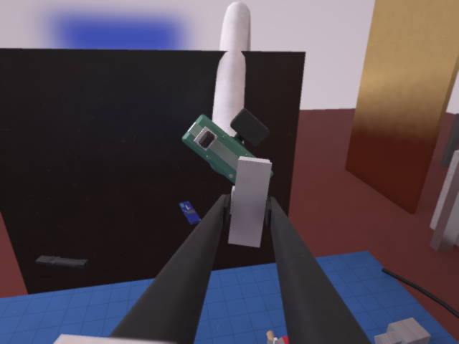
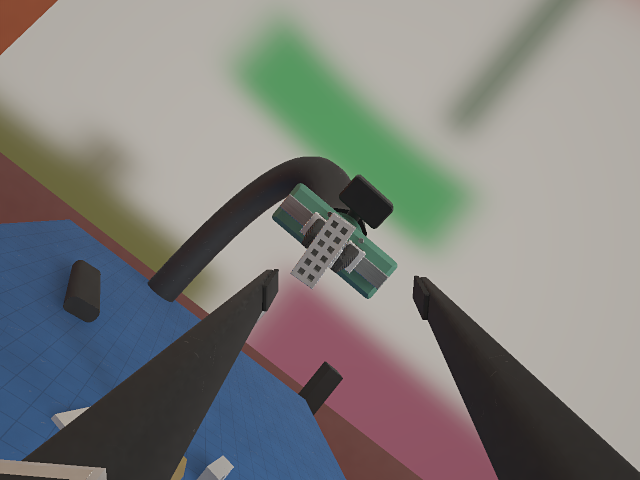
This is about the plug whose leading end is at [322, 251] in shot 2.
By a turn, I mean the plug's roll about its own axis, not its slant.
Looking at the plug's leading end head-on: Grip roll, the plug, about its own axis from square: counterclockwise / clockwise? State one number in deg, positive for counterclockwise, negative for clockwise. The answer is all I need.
5

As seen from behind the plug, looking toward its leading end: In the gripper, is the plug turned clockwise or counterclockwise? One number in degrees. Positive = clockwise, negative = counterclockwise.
5
